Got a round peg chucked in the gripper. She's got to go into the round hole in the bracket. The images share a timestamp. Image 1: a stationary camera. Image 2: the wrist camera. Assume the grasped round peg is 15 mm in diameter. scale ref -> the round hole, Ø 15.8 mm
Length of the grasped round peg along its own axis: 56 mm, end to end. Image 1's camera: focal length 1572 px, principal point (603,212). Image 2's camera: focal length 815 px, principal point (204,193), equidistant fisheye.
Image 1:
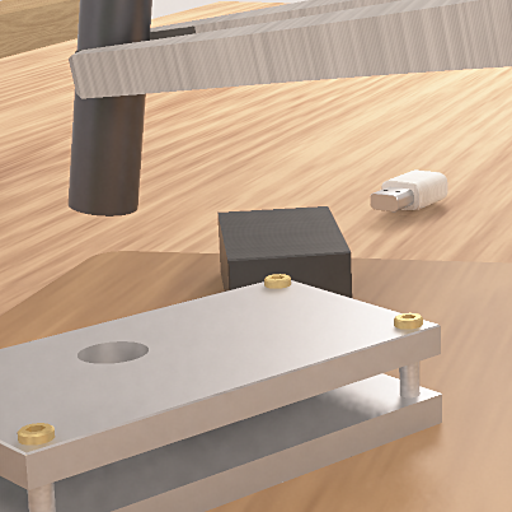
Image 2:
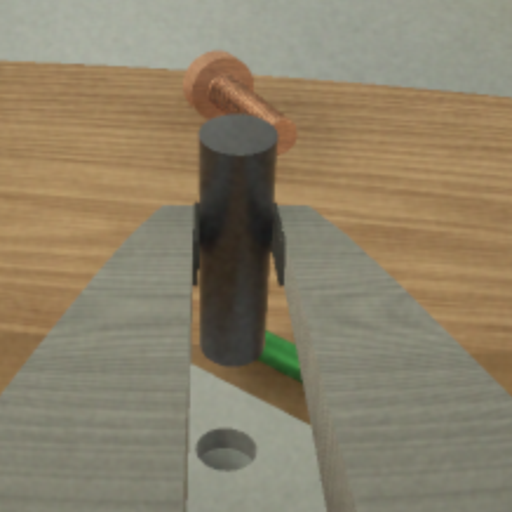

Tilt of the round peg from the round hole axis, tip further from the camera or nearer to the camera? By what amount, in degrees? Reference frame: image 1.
4.0° further

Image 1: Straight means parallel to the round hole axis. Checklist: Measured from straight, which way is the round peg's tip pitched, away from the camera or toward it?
The tip is pitched 4.0° away from the camera.

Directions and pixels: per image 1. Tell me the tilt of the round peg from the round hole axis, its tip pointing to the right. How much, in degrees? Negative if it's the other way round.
-7.0

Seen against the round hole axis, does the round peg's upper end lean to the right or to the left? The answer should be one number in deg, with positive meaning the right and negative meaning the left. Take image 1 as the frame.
+7.0
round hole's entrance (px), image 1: (113,352)
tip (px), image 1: (103,206)
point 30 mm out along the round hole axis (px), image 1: (104,225)
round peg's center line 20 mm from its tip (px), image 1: (108,119)
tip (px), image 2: (232,343)
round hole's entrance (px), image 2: (226,449)
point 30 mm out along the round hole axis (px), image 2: (231,358)
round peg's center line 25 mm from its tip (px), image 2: (234,259)
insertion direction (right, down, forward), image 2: [-0.02, 0.89, 0.46]
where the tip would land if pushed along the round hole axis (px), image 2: (226,449)
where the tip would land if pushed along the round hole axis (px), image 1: (113,352)
